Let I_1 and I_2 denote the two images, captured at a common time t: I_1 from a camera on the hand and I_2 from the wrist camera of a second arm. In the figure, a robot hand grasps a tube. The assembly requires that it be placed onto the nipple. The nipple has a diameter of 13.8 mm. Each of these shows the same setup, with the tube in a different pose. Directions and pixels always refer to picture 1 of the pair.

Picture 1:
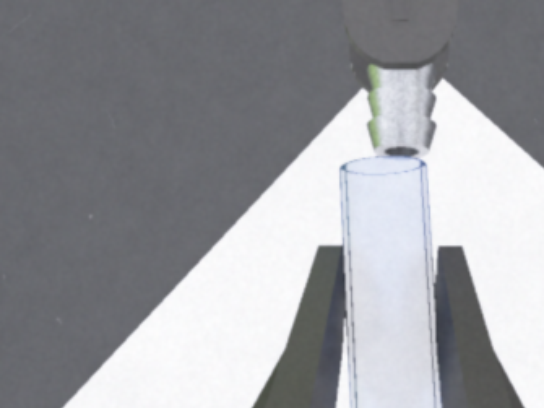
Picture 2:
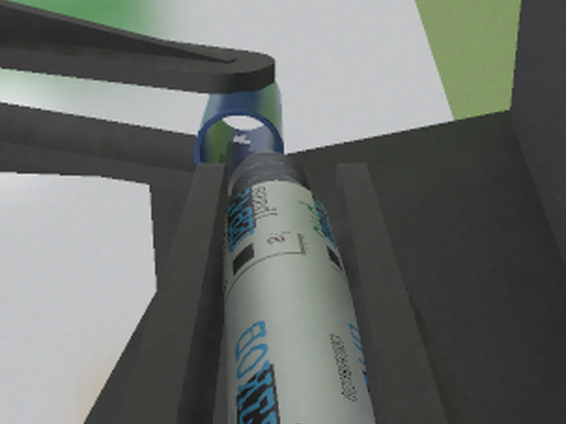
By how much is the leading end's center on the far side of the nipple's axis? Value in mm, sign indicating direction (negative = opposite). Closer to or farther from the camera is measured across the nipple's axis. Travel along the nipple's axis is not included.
-5

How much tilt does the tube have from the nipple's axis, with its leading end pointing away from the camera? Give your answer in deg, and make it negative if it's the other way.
-4
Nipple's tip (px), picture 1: x=401, y=151
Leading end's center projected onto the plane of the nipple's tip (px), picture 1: x=383, y=144
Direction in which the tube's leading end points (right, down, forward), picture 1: [-0.06, -0.99, 0.16]

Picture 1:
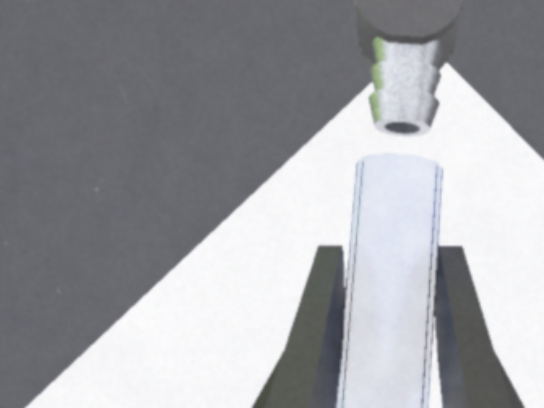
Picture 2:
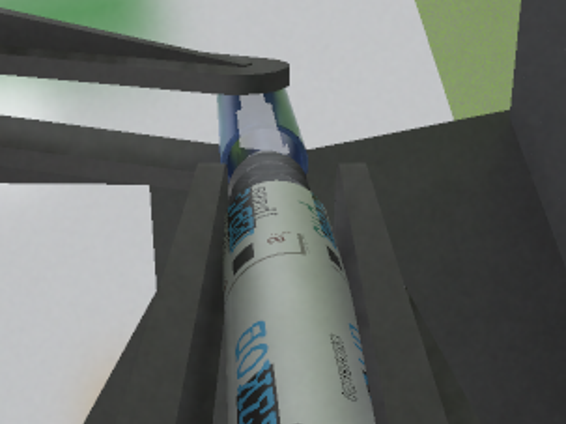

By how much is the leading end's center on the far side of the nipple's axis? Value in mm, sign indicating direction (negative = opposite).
0

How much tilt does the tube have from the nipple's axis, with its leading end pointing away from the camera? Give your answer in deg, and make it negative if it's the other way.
0
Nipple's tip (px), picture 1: x=402, y=127
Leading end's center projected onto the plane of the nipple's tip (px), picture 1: x=402, y=128
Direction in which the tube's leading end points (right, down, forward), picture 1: [0.06, -0.97, 0.23]

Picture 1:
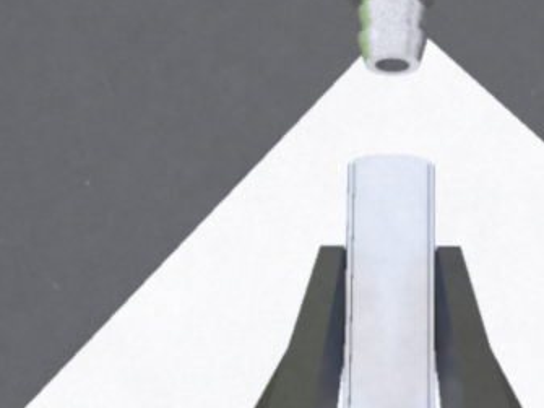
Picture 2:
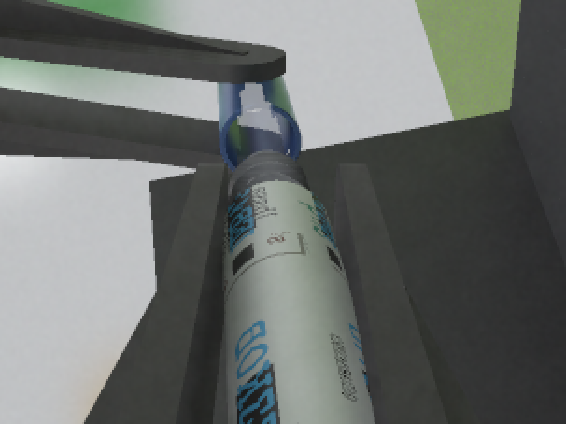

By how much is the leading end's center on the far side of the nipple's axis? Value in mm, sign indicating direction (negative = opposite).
0

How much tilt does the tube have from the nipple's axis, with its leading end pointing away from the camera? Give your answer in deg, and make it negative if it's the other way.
0
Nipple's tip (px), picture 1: x=392, y=65
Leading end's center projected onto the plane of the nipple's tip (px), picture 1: x=392, y=65
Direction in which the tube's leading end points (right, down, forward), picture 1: [0.00, -0.97, 0.22]

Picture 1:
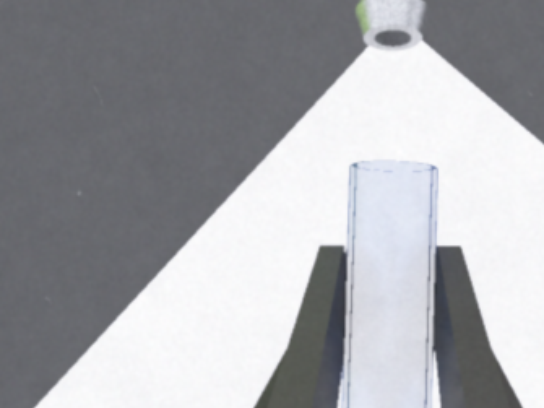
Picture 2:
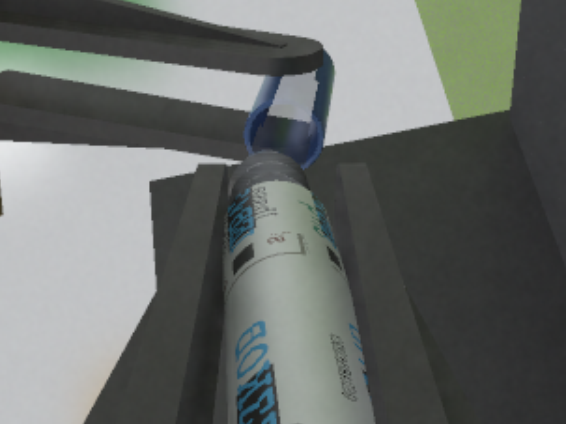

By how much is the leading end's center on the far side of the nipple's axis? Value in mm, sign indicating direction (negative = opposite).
5

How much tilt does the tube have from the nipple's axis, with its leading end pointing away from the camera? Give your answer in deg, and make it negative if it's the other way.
-10
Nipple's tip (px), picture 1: x=392, y=38
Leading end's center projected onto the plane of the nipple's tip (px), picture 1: x=392, y=50
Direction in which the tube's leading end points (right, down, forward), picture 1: [0.03, -1.00, 0.07]

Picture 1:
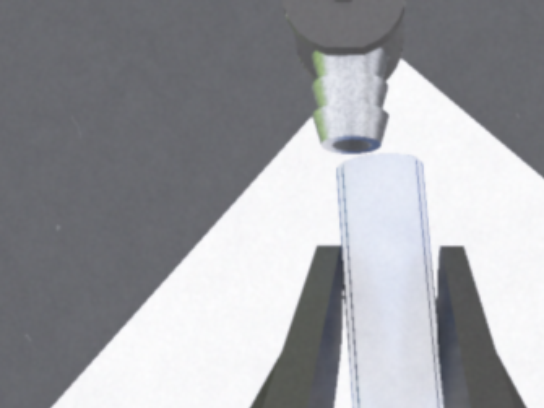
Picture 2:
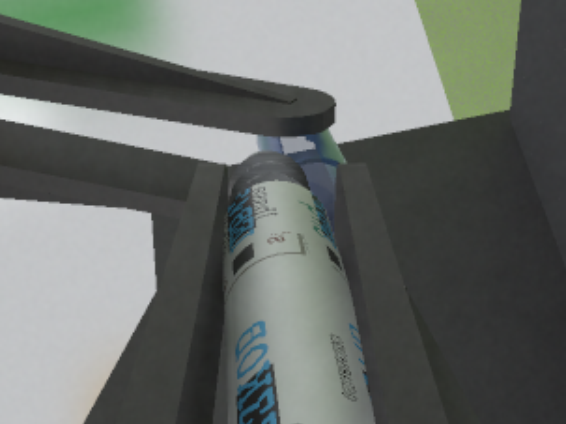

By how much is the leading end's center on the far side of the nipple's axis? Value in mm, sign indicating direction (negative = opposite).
9

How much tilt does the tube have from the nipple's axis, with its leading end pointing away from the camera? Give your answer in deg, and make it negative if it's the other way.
1
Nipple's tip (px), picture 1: x=351, y=145
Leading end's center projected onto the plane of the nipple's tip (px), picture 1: x=379, y=159
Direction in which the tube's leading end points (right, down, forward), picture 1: [-0.09, -0.97, 0.23]

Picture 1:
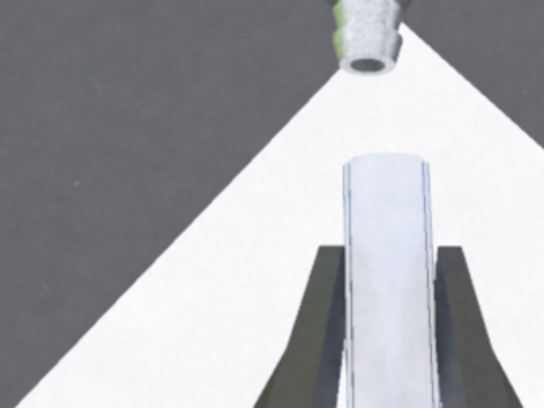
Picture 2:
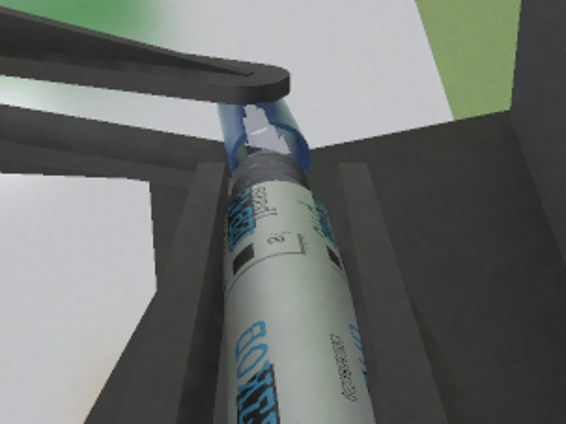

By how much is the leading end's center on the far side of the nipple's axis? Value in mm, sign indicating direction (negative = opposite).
2

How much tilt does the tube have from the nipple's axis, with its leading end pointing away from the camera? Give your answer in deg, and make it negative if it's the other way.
3
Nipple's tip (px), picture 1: x=367, y=65
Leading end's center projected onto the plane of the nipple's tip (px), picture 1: x=387, y=70
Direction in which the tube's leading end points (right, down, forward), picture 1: [-0.04, -0.96, 0.26]
